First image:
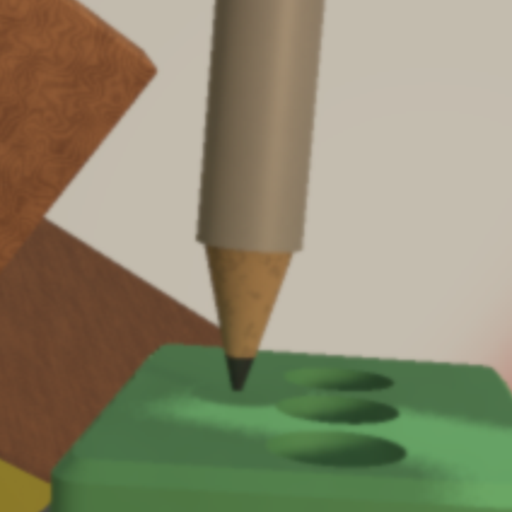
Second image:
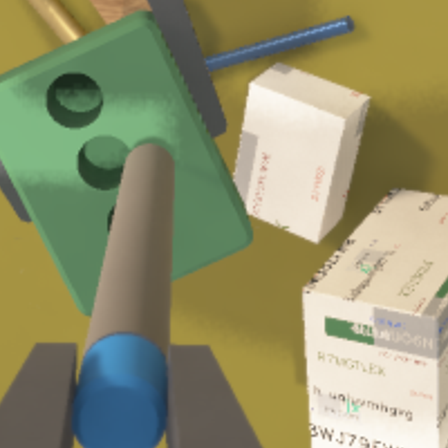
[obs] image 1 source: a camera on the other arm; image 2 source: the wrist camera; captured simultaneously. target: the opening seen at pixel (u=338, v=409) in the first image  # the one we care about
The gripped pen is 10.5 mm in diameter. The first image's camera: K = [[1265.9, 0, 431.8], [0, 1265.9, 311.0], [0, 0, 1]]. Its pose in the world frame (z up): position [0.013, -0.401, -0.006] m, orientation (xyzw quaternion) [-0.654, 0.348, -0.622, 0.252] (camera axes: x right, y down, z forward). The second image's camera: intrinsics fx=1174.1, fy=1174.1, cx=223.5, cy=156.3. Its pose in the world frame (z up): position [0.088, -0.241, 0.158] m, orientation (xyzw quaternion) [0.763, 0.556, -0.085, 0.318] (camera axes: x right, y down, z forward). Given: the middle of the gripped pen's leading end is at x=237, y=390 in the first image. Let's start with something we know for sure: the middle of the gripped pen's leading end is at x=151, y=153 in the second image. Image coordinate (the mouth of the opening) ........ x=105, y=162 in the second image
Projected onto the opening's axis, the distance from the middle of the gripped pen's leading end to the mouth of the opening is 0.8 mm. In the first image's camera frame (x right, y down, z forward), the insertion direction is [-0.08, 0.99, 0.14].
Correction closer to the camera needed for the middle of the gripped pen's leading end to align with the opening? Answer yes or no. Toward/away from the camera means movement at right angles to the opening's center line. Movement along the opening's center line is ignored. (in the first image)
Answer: yes

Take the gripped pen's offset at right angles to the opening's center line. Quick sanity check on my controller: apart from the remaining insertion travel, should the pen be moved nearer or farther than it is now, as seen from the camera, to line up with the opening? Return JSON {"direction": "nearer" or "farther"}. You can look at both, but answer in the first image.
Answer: {"direction": "nearer"}

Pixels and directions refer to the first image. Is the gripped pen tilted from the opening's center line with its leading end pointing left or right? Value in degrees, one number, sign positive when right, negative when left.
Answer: -1

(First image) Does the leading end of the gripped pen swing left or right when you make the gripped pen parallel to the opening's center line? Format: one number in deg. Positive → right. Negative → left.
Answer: +1

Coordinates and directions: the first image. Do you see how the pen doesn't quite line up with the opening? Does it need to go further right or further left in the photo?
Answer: It needs to go further right.

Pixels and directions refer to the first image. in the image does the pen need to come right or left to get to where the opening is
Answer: right
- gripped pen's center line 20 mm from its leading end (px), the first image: x=253, y=192
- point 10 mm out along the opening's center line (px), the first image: x=345, y=310
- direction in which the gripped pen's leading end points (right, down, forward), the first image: [-0.11, 0.98, 0.15]
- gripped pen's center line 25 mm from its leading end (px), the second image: x=148, y=180
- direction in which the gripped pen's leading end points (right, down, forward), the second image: [-0.03, -0.22, 0.98]
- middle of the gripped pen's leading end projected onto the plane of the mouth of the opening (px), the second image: x=151, y=152
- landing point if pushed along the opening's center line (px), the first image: x=236, y=398
